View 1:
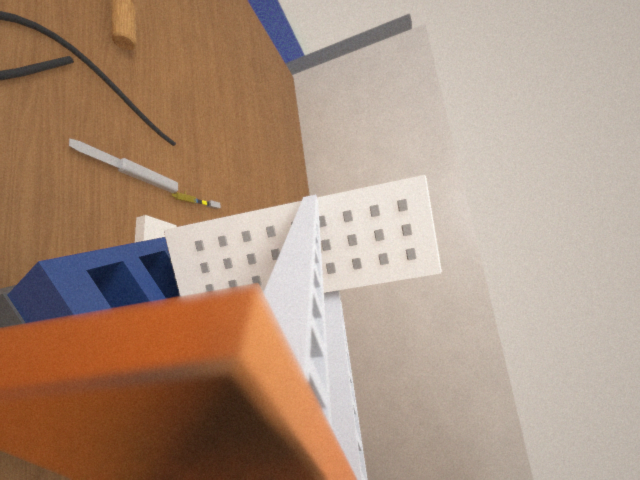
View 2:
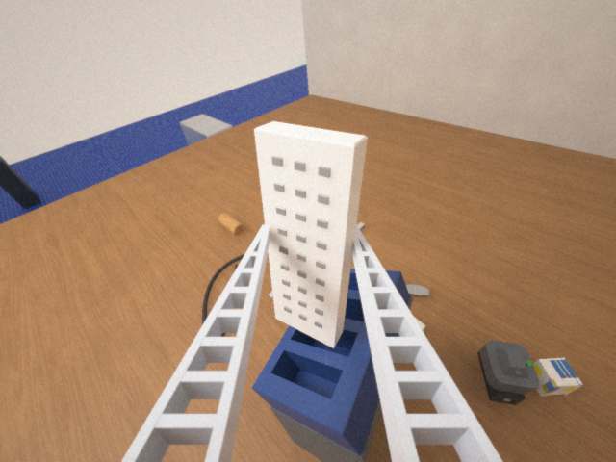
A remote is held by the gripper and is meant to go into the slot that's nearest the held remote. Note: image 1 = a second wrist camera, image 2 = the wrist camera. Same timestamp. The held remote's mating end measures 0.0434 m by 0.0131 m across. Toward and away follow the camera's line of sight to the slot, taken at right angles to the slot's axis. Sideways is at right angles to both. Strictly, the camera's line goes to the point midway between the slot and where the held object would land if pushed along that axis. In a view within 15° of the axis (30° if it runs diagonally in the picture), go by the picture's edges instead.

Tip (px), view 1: [181, 270]
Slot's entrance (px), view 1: [176, 290]
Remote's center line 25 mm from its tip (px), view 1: [226, 262]
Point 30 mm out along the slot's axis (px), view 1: [214, 261]
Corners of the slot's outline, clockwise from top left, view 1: [138, 256], [164, 250], [211, 320], [190, 334]
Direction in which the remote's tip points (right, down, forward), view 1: [-0.97, 0.18, 0.13]
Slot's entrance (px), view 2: [322, 336]
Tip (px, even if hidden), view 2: [308, 325]
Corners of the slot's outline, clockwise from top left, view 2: [301, 319], [358, 332], [348, 357], [290, 339]
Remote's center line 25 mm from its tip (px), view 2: [308, 300]
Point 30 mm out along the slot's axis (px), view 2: [303, 307]
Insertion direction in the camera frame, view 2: [0.42, 0.77, 0.48]
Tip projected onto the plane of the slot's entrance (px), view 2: [314, 334]
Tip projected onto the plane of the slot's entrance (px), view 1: [169, 279]
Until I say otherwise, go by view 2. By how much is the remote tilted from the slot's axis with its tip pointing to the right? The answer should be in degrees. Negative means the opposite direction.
-20.0
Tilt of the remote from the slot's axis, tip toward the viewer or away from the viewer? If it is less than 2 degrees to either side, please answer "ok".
Away
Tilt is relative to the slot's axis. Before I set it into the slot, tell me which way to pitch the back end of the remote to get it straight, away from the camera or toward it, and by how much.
Away from the camera by 15.5°
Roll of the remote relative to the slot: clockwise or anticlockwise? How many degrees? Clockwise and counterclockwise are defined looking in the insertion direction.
Anticlockwise, 0.4 degrees
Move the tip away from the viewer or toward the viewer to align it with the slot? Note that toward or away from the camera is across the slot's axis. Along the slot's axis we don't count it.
Toward
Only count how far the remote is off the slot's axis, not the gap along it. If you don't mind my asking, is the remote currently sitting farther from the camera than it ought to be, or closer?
farther
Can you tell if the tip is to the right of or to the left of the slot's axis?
Left
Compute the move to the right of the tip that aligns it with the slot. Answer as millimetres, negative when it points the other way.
+3.6
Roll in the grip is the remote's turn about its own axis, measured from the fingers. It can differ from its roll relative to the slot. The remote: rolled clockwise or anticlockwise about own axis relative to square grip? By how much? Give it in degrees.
Clockwise, 30.0 degrees
